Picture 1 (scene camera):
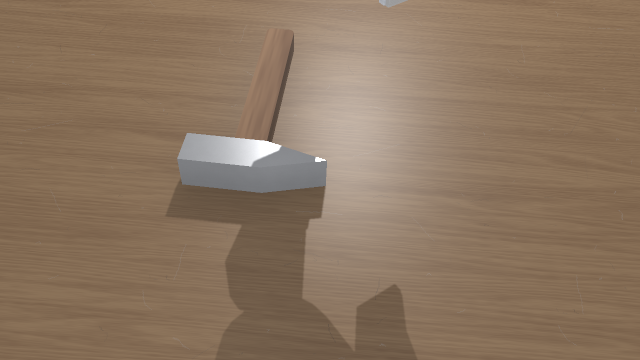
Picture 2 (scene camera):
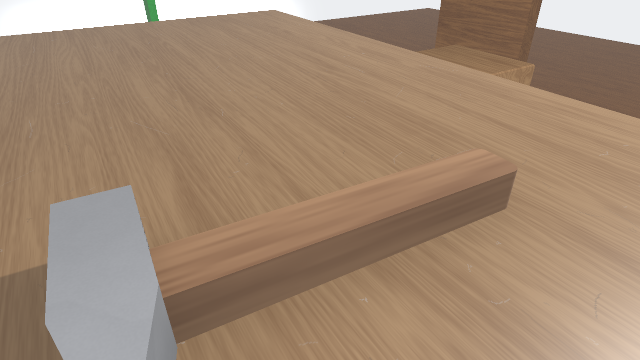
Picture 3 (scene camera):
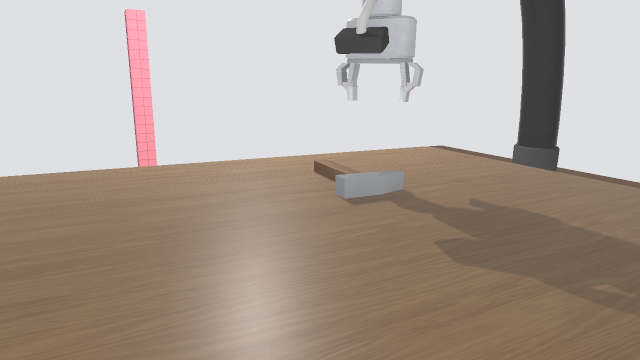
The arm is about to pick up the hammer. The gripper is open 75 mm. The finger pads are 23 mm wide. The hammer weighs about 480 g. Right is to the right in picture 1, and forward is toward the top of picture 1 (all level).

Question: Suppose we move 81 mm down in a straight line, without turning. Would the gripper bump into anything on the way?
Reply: No.
